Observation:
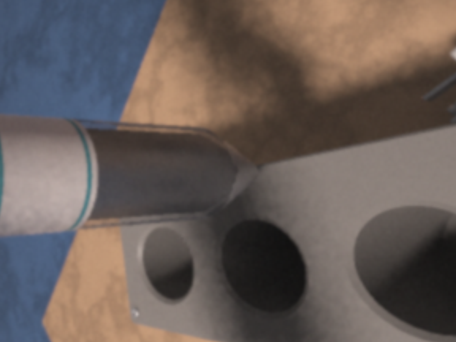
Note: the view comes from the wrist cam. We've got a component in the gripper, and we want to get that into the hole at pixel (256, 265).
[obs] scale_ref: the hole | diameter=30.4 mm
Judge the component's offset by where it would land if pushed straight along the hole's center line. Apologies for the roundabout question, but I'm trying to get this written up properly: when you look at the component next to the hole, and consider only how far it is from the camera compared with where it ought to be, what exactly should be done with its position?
Move it farther from the camera
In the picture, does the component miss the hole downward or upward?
It misses upward in the picture.
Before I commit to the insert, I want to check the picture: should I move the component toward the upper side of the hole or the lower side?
Move it toward the lower side in the picture.
